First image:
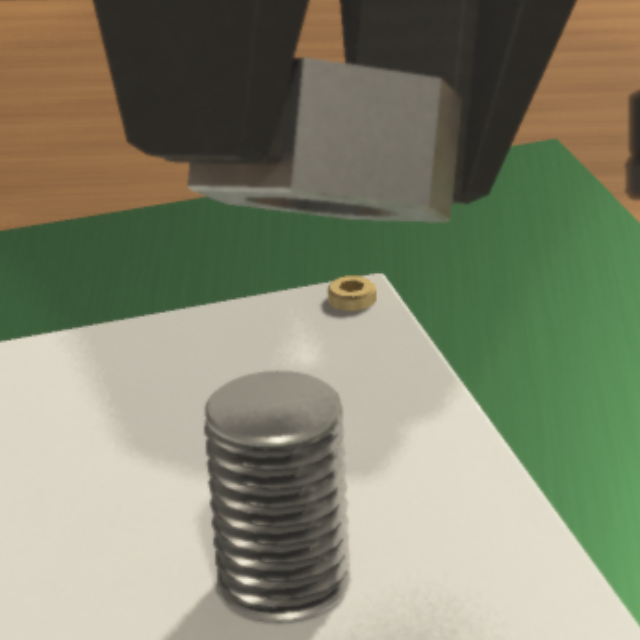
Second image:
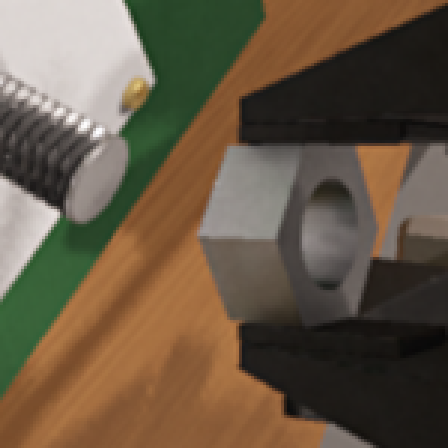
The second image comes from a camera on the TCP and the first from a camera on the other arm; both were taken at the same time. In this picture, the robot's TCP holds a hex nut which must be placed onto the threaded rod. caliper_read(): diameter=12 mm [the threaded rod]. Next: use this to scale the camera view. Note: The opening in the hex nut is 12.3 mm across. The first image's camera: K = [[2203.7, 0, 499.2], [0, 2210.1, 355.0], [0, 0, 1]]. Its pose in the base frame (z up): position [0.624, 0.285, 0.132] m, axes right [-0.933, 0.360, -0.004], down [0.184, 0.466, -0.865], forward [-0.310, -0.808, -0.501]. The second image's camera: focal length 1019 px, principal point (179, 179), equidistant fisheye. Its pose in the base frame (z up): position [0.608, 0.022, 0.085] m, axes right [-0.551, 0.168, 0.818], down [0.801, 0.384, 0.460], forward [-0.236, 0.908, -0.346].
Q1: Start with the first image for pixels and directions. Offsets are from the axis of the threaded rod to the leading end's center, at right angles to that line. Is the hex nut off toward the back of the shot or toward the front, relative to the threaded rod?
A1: Toward the front

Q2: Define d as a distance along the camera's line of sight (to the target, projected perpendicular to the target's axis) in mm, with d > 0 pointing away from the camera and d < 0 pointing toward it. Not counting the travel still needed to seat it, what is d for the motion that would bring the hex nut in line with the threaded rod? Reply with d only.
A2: 0.8

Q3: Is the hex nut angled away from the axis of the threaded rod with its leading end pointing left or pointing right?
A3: Left

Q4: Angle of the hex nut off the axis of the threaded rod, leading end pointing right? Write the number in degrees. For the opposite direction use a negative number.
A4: -9

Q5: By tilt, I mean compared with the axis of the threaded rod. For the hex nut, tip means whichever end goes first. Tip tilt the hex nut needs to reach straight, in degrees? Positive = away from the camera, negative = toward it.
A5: +30°

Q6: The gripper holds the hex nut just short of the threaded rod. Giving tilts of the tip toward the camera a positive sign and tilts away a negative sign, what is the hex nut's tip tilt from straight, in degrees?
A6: +30°

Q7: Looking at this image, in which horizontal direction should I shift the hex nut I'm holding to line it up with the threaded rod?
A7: To the left.

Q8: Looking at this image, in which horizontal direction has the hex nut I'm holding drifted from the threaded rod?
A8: To the right.
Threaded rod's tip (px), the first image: (272, 403)
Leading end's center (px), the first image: (321, 206)
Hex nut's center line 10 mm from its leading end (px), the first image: (333, 82)
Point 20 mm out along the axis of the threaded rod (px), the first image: (258, 188)
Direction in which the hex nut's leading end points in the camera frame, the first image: [-0.09, 1.00, -0.02]
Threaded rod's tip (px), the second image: (100, 181)
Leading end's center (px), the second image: (255, 231)
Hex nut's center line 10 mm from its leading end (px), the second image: (330, 233)
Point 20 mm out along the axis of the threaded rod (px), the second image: (242, 264)
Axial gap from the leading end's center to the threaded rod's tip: 18.5 mm
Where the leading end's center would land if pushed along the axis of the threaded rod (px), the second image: (126, 158)
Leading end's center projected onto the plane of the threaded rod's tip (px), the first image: (331, 404)

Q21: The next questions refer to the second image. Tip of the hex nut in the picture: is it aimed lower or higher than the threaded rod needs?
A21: lower

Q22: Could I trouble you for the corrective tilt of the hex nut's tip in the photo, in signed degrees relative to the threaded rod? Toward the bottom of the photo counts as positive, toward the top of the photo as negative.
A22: -22°
